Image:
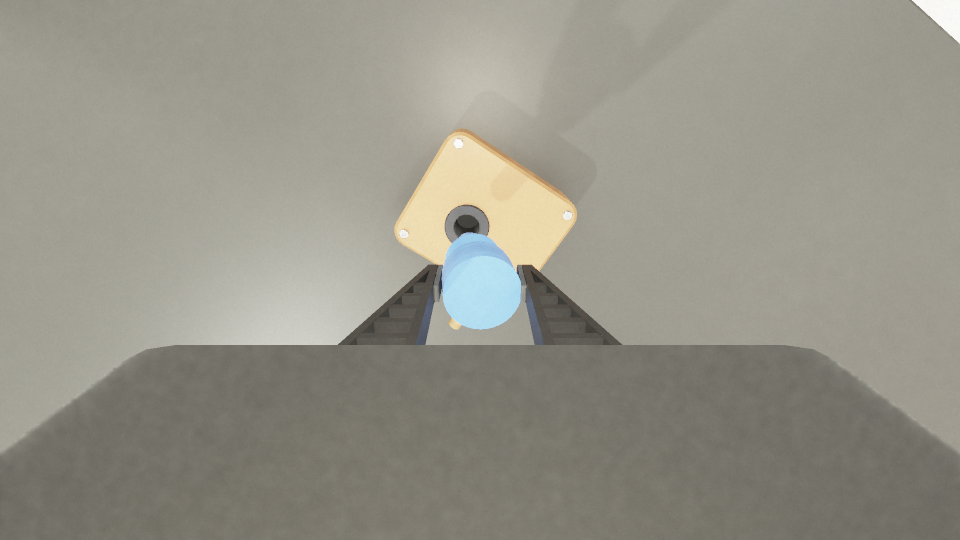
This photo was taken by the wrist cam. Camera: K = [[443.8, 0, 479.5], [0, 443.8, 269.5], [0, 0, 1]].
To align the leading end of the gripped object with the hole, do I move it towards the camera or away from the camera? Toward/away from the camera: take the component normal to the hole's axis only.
towards

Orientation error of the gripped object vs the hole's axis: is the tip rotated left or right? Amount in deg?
6 degrees left

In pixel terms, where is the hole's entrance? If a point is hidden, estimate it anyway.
(466, 227)

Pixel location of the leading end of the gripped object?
(469, 244)

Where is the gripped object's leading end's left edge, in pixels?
(456, 244)

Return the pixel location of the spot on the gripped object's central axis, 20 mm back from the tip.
(473, 261)

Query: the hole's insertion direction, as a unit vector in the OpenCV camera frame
[0.00, -0.36, 0.93]

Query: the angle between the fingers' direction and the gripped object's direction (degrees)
6

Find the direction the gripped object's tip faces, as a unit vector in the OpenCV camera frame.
[-0.10, -0.35, 0.93]

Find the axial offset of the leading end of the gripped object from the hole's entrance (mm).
22

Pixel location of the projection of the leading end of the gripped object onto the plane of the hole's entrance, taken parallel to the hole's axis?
(470, 229)

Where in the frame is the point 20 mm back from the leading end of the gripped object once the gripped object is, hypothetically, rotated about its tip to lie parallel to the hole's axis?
(467, 262)
